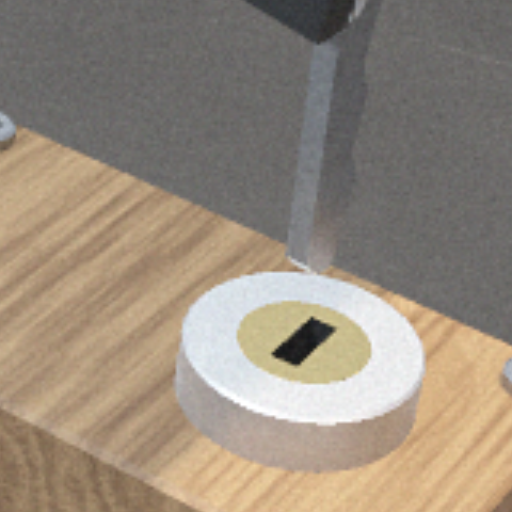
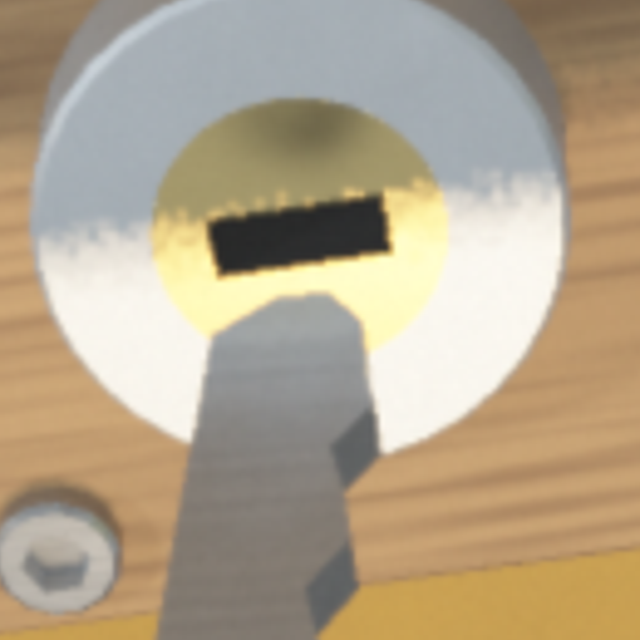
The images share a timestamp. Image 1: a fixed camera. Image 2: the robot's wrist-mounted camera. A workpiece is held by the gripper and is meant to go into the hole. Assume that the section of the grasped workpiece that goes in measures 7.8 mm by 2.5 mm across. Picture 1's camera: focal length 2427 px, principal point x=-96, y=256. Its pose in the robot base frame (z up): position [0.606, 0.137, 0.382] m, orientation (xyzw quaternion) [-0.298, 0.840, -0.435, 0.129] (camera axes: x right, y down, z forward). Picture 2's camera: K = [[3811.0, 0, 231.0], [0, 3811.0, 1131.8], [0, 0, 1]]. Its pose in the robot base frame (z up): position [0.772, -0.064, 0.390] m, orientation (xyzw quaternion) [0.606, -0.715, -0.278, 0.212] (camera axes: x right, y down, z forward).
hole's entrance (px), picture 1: x=303, y=342
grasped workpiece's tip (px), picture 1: x=313, y=265
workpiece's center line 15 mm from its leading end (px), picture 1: x=331, y=144
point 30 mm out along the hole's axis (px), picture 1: x=347, y=94
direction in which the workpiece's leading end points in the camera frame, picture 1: [-0.01, 0.78, 0.62]
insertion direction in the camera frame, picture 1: [-0.04, 0.81, 0.59]
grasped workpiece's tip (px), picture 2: x=307, y=317
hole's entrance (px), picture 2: x=299, y=236
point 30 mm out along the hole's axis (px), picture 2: x=283, y=591
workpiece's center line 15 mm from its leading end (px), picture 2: x=281, y=498
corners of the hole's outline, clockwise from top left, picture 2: x=203, y=218, x=384, y=192, x=394, y=254, x=216, y=280
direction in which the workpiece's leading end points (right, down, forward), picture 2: [0.09, -0.66, 0.75]
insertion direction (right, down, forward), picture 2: [0.03, -0.65, 0.76]
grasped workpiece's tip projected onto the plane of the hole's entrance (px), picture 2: x=311, y=220
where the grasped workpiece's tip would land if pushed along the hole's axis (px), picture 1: x=301, y=336
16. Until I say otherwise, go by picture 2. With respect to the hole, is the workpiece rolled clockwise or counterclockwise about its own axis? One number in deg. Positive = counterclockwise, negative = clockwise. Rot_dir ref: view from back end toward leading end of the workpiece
-1.9
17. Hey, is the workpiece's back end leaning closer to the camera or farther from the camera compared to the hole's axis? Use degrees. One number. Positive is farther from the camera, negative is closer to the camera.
0.6
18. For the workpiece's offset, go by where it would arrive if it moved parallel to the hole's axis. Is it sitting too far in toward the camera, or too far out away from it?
Too far in toward the camera
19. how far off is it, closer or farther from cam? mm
closer, 0.8 mm
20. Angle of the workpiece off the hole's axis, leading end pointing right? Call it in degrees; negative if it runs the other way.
3.0
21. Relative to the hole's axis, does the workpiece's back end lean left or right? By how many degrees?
3.0° left
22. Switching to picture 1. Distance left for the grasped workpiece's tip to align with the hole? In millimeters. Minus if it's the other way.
-0.4
